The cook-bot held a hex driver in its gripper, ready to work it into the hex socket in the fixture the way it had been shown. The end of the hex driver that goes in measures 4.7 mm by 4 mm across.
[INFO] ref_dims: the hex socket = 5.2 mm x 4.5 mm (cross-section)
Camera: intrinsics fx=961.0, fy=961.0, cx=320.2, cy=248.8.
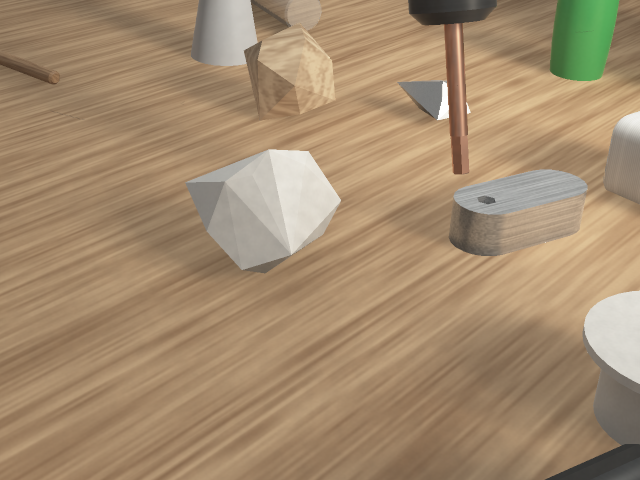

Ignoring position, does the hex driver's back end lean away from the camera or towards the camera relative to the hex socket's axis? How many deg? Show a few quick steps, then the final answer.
If it were straight, the hex driver would be seen about 66° from end-on
It's seen about 78° from end-on
Its back end leans 78 - 66 = 12° away from the camera, so its bottom points towards the camera
Answer: away, 12 deg
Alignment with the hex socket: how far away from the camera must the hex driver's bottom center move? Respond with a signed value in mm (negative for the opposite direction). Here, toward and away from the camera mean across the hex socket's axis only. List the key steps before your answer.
Bottom at [460, 173], hex socket at [486, 199]
Gap along the axis ≈ 8.0 mm
Pushed straight in, it lands at [457, 201]
Its miss has a component of 4.4 px towards the camera
Scale that way ≈ 1.62 px/mm
Offset = 4.4 / 1.62 = 2.7 mm
Answer: 2.7
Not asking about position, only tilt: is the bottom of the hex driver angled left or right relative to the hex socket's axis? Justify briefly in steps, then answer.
Bottom at [460, 173]
30 mm back along its center line: [454, 56]
If it were straight, that would be at [474, 61]
The difference has a component of 20.5 px left
At about 4.07 px/mm, that's 20.5 / 4.07 = 5.0 mm
Its back end leans asin(5.0 / 30) = 10° that way, so its bottom points right
Answer: right
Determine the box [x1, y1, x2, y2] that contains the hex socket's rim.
[477, 195, 495, 204]
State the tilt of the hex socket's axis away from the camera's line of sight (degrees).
65 deg
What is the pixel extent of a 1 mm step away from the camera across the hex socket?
1.6
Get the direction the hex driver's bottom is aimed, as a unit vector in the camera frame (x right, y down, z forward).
[0.09, 0.96, 0.27]
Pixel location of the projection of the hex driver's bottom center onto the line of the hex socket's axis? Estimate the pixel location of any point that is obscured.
[490, 172]
